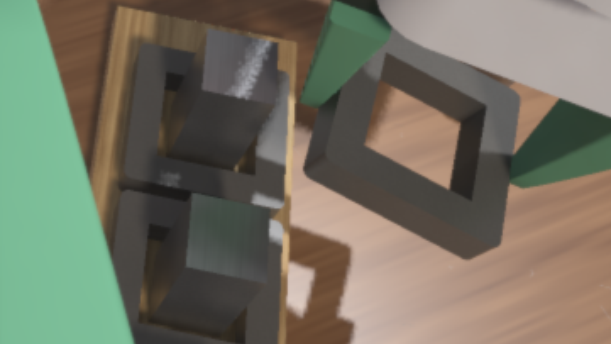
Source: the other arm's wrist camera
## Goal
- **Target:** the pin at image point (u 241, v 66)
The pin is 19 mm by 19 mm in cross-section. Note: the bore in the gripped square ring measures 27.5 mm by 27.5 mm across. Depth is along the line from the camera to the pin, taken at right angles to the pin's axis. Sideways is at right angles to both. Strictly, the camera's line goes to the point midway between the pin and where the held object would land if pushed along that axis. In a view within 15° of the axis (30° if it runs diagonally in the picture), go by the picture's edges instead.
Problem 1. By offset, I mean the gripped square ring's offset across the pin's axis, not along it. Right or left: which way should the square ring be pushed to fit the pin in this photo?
It should be pushed to the left.
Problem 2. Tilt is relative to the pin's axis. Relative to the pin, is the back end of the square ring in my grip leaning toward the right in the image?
Yes
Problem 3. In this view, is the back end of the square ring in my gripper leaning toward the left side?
No
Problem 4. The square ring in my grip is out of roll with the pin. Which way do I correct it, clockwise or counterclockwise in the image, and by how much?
Counterclockwise, by 12°.
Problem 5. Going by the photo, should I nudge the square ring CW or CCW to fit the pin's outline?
Nudge it 12° CCW.
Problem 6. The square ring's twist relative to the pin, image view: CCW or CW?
CW
